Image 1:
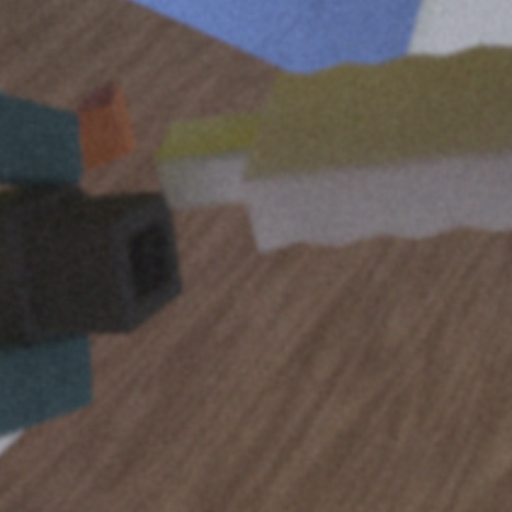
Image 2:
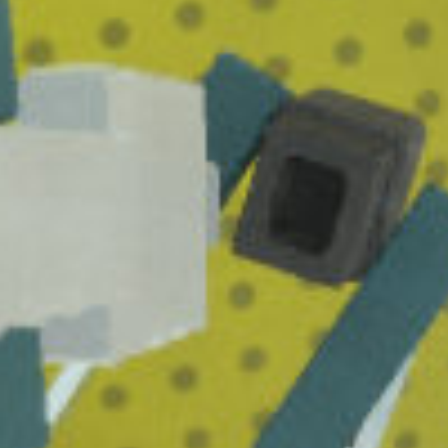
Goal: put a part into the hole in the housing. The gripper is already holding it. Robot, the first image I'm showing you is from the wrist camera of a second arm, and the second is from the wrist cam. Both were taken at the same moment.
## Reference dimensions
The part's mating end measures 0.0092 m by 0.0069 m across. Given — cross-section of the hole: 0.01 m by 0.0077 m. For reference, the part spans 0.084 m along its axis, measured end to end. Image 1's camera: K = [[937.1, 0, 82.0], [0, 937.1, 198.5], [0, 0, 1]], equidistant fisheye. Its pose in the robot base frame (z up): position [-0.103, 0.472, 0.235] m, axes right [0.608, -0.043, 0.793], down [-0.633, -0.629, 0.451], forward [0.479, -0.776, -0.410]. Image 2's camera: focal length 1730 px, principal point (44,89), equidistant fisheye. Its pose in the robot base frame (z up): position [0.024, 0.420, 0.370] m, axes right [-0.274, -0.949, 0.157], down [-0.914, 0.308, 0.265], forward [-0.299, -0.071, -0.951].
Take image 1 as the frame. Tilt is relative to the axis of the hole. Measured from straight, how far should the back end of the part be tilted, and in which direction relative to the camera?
6°, toward the camera

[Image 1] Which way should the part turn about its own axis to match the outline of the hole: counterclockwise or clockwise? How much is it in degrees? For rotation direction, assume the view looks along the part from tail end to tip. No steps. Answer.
19° clockwise

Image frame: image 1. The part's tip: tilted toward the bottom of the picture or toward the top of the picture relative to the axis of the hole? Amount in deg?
3° down

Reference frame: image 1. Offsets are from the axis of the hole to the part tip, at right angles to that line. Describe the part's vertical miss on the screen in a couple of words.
Too far up

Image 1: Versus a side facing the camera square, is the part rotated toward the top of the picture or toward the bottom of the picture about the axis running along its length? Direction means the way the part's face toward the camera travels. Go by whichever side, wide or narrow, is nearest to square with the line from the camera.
down

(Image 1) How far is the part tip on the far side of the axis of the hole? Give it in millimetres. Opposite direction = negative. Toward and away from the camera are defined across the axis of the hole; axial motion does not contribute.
-5.1
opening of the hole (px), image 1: (150,260)
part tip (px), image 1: (172,165)
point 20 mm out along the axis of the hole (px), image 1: (318,255)
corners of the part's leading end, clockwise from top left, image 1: (173,120), (188,171), (170,213), (153,159)
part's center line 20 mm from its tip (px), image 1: (356,144)
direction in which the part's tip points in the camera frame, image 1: [-0.90, 0.10, 0.42]
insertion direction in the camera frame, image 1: [-0.86, 0.05, 0.51]
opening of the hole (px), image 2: (304,206)
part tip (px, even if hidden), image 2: (189,204)
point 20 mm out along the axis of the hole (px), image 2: (268,234)
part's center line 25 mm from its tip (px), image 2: (127,210)
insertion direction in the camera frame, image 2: [0.32, -0.07, 0.95]
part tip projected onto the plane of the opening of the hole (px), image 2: (201,197)
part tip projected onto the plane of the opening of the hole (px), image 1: (125,169)

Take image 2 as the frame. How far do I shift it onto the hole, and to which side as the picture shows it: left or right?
11.5 mm to the right

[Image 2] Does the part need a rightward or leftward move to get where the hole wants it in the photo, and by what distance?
Rightward, 11.5 mm
